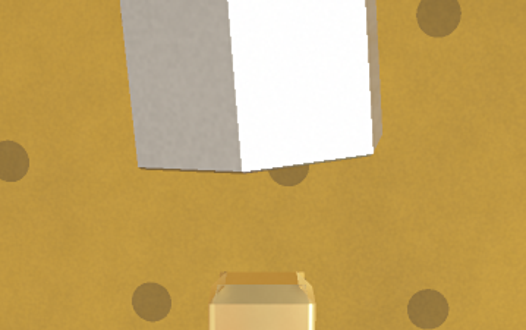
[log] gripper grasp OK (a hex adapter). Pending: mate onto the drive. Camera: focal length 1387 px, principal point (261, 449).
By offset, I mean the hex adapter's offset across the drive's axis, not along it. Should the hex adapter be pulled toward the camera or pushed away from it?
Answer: pushed
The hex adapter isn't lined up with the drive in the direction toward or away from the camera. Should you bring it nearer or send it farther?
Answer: Farther
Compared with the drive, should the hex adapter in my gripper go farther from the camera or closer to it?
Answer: It should go farther from the camera.
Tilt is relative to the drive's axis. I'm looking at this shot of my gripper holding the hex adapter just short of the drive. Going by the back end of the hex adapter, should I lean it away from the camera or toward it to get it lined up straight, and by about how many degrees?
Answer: Away from the camera, 3°
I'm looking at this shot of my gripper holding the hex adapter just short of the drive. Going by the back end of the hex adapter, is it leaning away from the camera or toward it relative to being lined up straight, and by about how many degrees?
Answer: Toward the camera, 3°
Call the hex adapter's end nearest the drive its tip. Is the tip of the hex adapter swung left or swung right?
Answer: It's swung right.
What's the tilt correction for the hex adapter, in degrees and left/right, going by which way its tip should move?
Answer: 5° left
